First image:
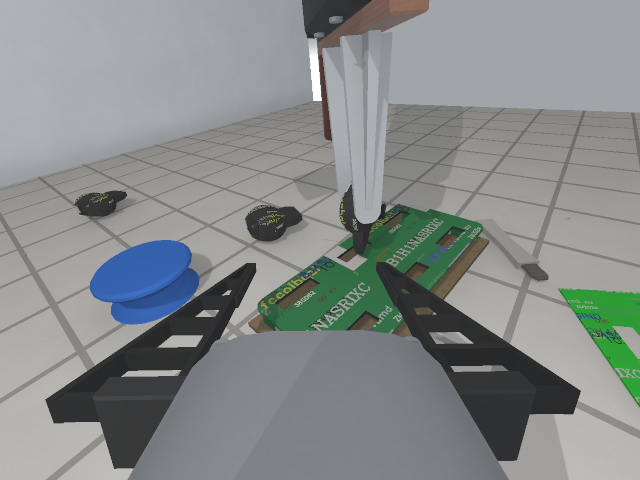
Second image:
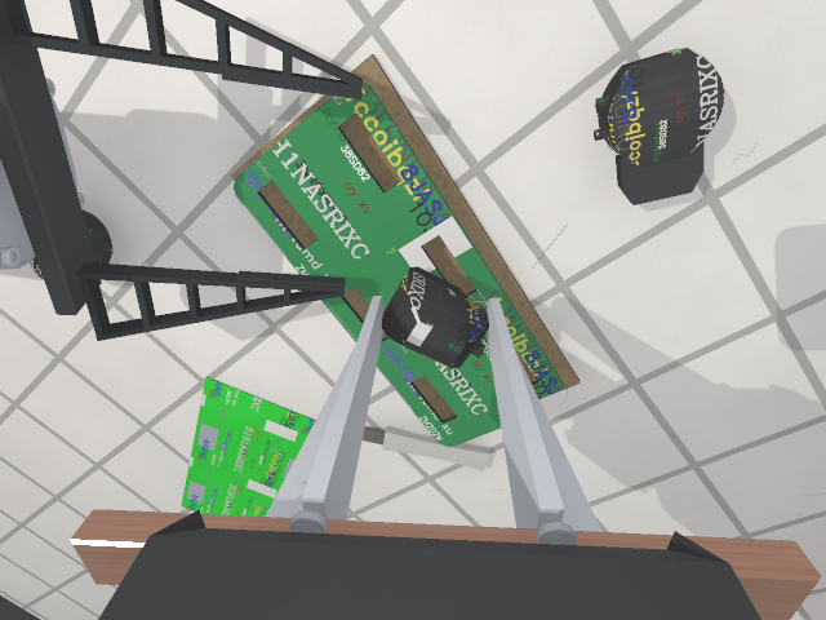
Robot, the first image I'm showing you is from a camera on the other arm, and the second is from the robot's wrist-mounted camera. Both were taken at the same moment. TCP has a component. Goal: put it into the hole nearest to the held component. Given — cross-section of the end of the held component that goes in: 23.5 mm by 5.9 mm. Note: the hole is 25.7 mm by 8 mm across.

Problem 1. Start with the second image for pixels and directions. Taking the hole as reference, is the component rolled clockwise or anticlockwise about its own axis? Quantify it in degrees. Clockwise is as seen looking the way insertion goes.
Anticlockwise, 27°
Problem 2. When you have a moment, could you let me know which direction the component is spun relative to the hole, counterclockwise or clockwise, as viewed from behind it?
Counterclockwise
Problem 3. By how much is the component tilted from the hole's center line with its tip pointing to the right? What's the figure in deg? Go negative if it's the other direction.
-5
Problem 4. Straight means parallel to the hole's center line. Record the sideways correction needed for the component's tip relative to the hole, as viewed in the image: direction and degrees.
Right, 5°
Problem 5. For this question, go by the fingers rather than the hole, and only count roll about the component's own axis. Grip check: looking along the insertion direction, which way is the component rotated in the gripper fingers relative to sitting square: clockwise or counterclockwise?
Clockwise
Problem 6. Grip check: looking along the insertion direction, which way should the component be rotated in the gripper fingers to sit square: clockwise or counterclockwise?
Counterclockwise
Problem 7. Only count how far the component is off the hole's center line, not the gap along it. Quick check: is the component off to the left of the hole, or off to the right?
It's off to the left.
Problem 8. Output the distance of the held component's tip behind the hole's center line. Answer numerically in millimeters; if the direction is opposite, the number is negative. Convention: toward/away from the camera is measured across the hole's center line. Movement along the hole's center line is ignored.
4.0
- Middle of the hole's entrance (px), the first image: [354, 250]
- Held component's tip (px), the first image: [362, 246]
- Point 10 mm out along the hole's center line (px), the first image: [354, 236]
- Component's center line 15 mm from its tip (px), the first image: [361, 224]
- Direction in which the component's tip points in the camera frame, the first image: [0.09, 0.87, 0.48]
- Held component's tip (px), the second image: [435, 281]
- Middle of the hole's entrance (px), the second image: [449, 268]
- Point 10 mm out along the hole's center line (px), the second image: [447, 280]
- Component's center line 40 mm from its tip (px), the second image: [434, 342]
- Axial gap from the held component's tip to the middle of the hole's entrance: 4.7 mm
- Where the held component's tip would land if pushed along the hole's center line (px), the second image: [437, 276]
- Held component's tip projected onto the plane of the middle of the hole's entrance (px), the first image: [362, 253]
